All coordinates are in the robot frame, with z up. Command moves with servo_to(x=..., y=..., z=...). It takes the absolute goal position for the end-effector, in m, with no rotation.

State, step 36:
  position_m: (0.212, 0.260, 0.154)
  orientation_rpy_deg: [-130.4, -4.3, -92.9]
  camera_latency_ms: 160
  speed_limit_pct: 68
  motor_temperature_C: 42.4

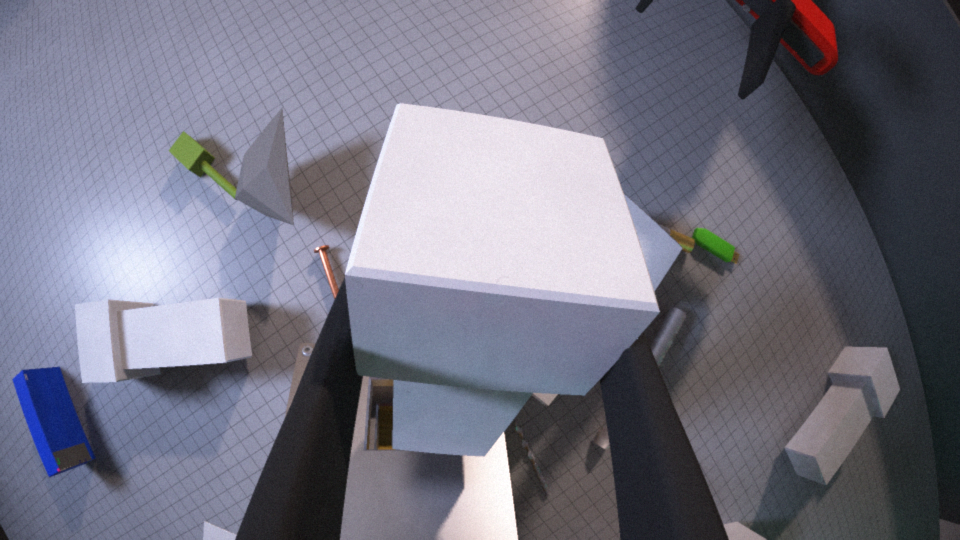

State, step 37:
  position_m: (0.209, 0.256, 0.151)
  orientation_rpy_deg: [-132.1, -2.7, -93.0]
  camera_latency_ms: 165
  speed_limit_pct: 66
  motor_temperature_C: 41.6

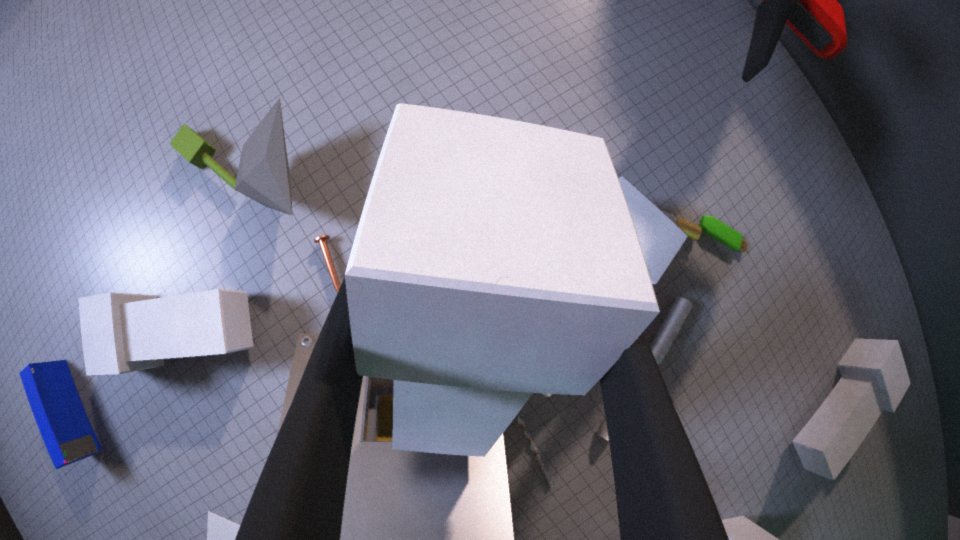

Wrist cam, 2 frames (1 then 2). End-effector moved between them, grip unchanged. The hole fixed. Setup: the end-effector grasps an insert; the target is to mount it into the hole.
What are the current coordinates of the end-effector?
(0.209, 0.256, 0.151)
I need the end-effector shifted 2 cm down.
servo_to(x=0.209, y=0.256, z=0.131)
